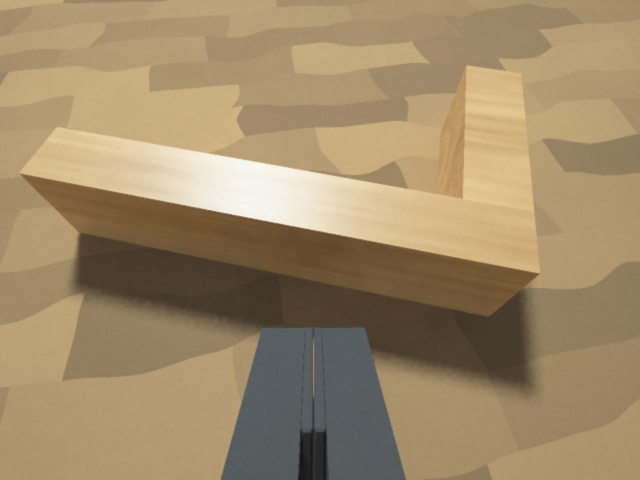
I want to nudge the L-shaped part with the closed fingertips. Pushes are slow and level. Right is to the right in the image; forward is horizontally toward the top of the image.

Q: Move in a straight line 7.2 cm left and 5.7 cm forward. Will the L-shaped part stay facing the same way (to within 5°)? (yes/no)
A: no
